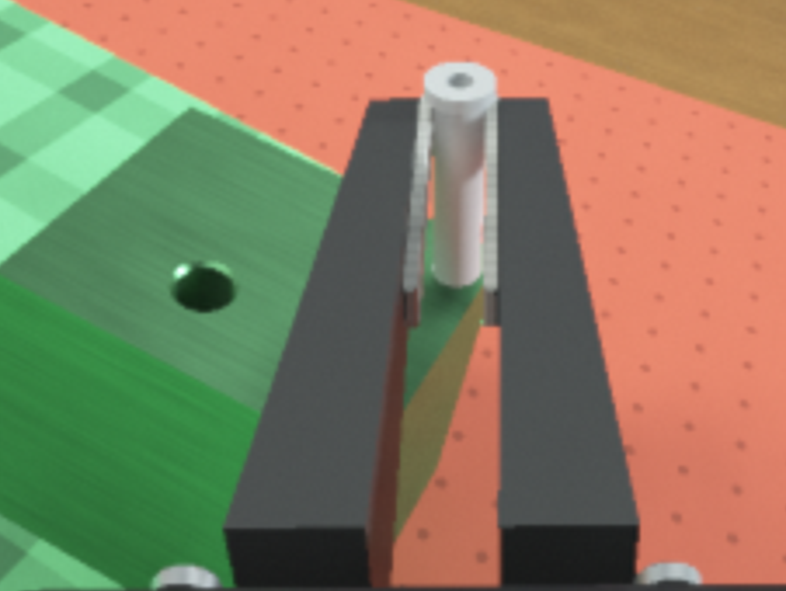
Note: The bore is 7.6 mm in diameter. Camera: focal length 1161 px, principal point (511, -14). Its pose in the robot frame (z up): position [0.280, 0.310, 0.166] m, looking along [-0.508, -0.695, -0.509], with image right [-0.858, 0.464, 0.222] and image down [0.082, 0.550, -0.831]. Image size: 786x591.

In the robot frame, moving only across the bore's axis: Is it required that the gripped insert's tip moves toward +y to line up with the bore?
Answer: no
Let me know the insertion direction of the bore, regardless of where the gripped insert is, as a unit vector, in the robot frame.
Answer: [0.00, 0.00, -1.00]
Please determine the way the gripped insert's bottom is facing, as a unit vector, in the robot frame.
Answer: [-0.13, 0.15, -0.98]
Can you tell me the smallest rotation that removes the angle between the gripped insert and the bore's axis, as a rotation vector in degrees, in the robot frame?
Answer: [-8, -8, 0]
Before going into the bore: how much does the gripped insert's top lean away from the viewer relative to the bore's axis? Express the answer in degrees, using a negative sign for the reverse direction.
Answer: +4
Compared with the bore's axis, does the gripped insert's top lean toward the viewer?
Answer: no
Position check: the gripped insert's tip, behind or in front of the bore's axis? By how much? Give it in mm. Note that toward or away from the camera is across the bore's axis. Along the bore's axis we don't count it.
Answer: behind, 8 mm
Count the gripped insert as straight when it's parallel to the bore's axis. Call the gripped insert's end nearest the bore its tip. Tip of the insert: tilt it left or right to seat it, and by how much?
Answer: Left by 11°
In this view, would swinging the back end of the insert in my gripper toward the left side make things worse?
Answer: Yes
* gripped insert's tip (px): (456, 269)
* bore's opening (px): (204, 286)
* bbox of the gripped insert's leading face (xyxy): [432, 253, 481, 286]
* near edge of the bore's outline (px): (197, 308)
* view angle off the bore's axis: 43°
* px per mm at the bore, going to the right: 8.0
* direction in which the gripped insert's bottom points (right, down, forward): [-0.04, 0.88, 0.46]
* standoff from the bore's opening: 2 mm
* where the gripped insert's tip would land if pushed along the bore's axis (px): (453, 281)
